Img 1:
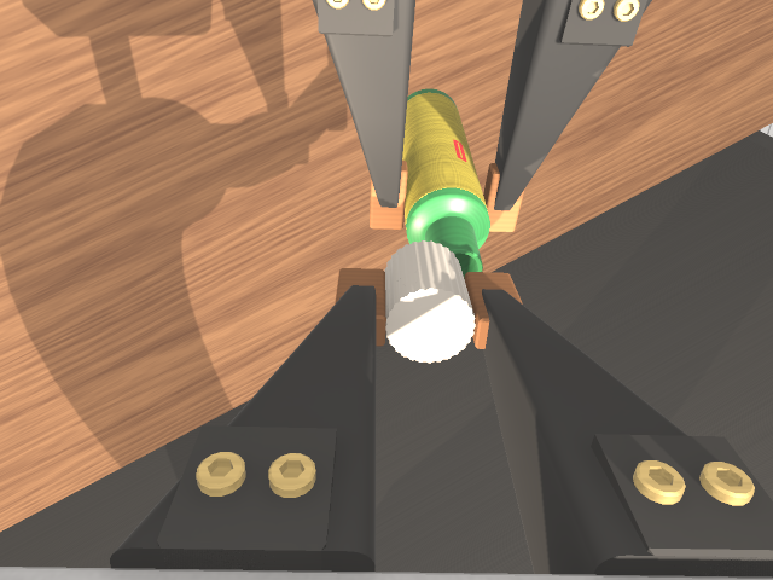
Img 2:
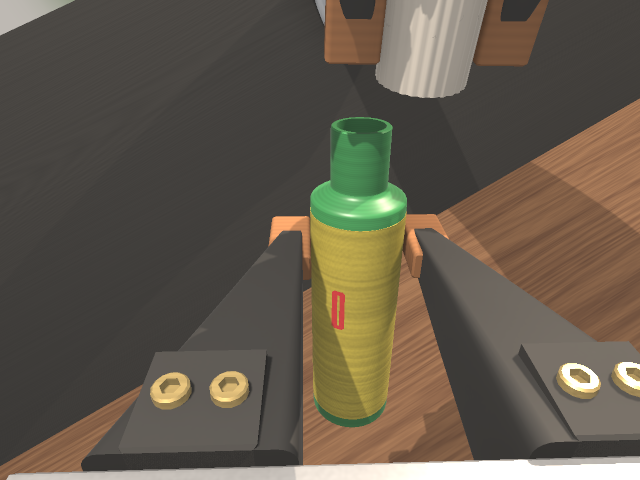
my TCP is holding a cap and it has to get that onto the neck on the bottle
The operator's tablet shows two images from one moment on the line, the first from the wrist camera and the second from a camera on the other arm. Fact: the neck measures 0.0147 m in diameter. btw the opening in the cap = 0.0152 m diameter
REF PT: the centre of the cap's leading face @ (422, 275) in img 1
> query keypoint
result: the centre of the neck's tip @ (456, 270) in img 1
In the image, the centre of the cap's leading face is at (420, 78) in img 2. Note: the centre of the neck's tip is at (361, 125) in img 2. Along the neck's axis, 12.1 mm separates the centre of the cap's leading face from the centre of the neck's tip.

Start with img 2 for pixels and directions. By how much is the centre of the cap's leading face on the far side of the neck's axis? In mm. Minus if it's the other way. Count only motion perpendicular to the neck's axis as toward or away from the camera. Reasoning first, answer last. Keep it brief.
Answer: Img 2: leading end at (420, 78), neck at (361, 125)
Img 1: leading end at (422, 275), neck at (456, 270)
Let g be the gap along the axis, d the offset away from img 2's camera, and s the offset to the right in img 2
s ≈ 12.2 mm
In img 2 it looks 9.7 mm out along the axis: 0.96 g + 0.27 d - 0.02 s = 9.7
In img 1 it looks -0.3 mm out along the axis: 0.66 g + 0.68 d - 0.33 s = -0.3
Solving: g = 12.1 mm, d = -6.3 mm
Answer: -6.3

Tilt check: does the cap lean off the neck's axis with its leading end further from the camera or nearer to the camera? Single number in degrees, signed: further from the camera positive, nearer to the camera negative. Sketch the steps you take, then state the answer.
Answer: If it were straight, the cap would be seen about 80° from end-on
It's seen about 68° from end-on
Its tail end leans 80 - 68 = 12° nearer to the camera, so its leading end points further from the camera
Answer: 12

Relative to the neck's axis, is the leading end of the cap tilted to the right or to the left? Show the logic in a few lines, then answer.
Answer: Leading end at (420, 78)
10 mm back along its center line: (429, 27)
If it were straight, that would be at (425, 25)
The difference has a component of 3.1 px to the right
At about 5.2 px/mm, that's 3.1 / 5.2 = 0.6 mm
Its tail end leans asin(0.6 / 10) = 3° that way, so its leading end points to the left
Answer: left

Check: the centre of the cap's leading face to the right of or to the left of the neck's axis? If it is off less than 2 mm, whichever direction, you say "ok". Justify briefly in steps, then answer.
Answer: Leading end at (420, 78), neck at (361, 125)
Gap along the axis ≈ 12.1 mm
Pushed straight on, it lands at (414, 135)
Its miss has a component of 53.4 px to the right
Scale that way ≈ 4.37 px/mm
Offset = 53.4 / 4.37 = 12.2 mm
Answer: right
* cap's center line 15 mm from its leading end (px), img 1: (427, 308)
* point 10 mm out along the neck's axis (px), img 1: (460, 295)
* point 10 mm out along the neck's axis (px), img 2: (363, 81)
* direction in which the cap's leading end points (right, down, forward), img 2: [-0.02, 0.74, 0.67]
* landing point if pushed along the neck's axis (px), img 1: (419, 245)

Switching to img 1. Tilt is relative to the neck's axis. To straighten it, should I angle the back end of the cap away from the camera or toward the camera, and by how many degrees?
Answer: Away from the camera, 12 degrees
